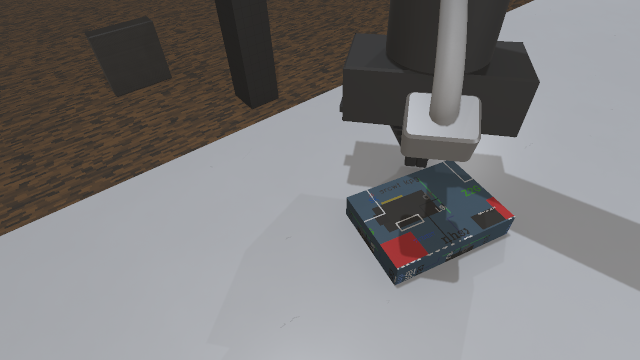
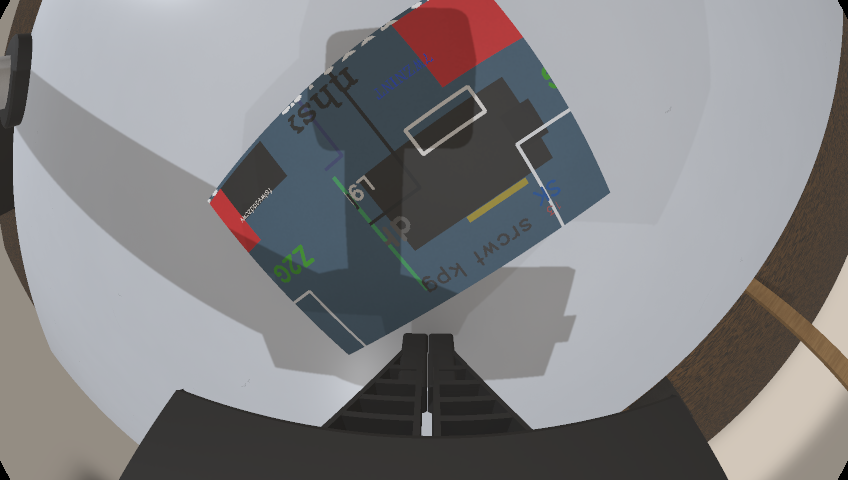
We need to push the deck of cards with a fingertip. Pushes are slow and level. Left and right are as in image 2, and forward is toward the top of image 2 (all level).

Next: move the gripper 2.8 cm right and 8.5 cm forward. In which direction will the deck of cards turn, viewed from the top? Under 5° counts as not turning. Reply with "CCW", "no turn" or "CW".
CCW

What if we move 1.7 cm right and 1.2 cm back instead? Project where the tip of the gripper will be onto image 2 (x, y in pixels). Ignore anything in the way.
[470, 367]

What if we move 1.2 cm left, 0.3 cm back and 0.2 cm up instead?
[397, 356]
